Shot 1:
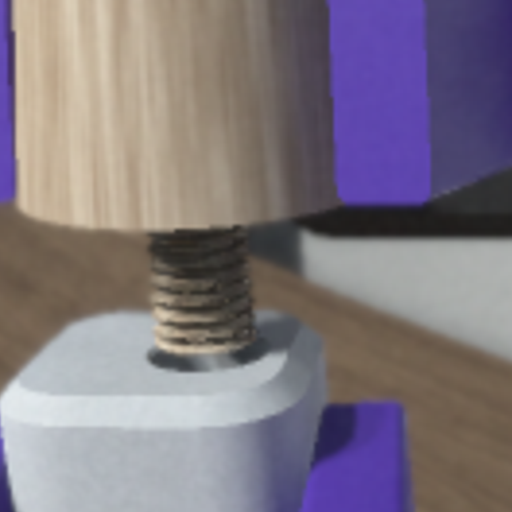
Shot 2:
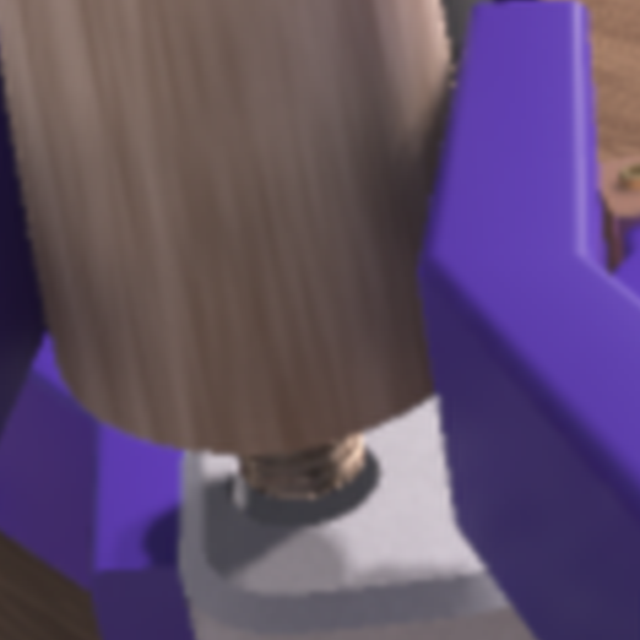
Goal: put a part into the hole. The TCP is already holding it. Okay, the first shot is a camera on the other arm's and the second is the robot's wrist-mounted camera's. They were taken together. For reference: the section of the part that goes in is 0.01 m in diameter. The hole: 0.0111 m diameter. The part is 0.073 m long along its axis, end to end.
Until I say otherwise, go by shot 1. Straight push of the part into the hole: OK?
Yes. It's lined up and straight, so slide it straight in.
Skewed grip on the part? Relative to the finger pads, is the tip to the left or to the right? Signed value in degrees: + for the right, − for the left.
-2
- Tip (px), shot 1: (205, 340)
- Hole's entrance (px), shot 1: (209, 351)
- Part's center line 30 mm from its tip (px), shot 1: (185, 19)
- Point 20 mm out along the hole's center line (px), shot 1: (189, 142)
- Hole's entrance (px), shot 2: (303, 477)
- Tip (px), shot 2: (302, 461)
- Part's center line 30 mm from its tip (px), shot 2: (238, 133)
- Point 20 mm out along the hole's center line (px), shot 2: (266, 267)
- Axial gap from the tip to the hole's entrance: 1.2 mm
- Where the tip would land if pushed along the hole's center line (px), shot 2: (304, 473)
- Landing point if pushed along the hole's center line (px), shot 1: (207, 352)
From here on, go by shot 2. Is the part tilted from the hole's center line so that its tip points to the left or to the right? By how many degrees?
Right, 1 deg
